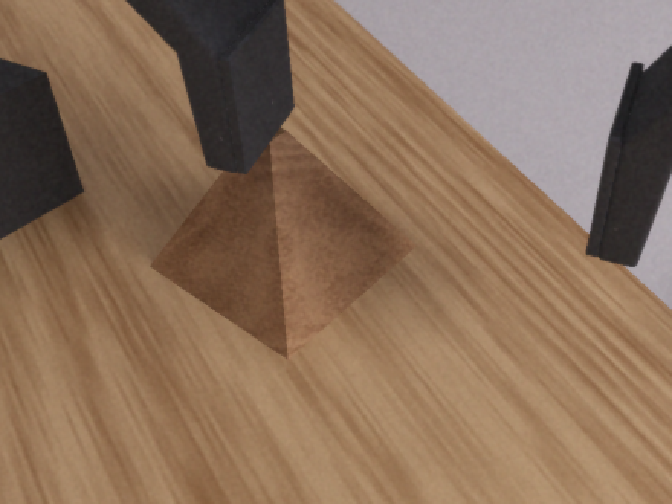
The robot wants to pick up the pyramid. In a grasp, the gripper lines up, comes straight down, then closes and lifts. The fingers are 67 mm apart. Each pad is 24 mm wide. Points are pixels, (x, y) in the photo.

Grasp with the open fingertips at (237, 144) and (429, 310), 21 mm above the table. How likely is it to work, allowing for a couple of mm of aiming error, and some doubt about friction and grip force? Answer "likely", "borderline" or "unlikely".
borderline
